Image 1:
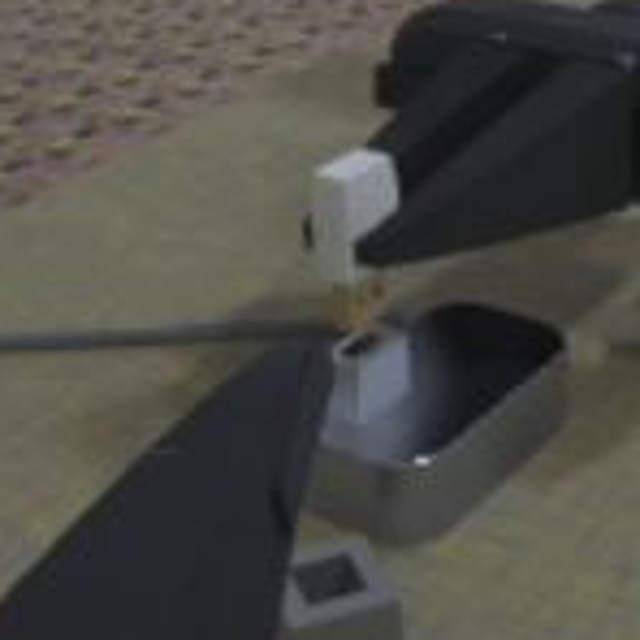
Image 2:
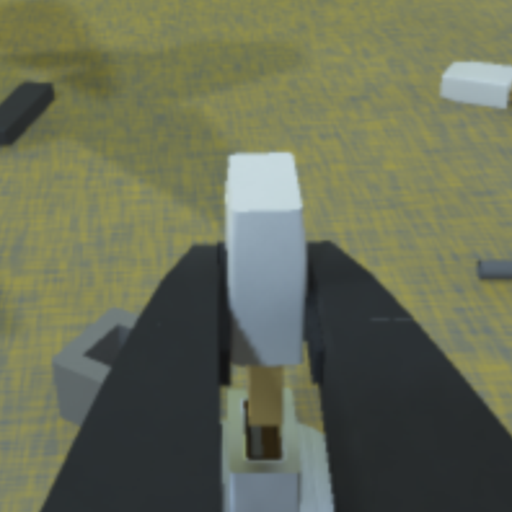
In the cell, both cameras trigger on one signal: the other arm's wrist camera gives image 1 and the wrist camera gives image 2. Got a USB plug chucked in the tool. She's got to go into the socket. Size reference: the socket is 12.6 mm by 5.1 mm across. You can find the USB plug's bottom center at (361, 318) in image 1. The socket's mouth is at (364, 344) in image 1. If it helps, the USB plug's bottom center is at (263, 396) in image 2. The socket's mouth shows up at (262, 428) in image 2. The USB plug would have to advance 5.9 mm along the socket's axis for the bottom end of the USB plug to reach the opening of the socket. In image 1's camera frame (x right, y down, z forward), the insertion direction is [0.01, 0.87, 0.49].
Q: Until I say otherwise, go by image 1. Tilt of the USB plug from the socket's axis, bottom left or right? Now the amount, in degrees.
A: 0 deg
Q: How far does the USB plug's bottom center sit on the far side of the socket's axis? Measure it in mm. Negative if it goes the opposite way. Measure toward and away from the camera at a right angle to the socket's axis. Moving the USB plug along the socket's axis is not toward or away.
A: 0
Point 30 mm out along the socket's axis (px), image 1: (356, 212)
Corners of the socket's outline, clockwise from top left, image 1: (336, 353), (373, 328), (392, 334), (355, 360)
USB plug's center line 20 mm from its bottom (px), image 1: (356, 230)
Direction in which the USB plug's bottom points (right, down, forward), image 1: [0.01, 0.87, 0.49]
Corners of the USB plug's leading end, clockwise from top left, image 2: (246, 369), (277, 368), (283, 426), (249, 427)
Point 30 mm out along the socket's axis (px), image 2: (262, 251)
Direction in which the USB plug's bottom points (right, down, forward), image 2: [0.06, 0.85, 0.53]
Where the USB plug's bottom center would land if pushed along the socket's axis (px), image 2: (263, 428)
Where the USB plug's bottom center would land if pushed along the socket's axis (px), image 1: (363, 343)
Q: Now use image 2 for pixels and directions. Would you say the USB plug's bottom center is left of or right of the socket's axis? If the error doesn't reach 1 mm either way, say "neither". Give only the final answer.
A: neither
